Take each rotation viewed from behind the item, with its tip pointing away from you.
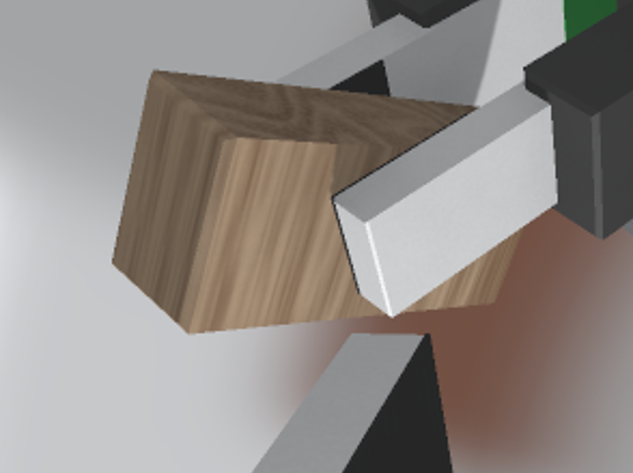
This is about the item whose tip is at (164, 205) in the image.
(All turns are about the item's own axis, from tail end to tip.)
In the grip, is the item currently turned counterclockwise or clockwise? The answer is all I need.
counterclockwise
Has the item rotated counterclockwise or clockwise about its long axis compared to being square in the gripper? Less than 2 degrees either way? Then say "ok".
counterclockwise
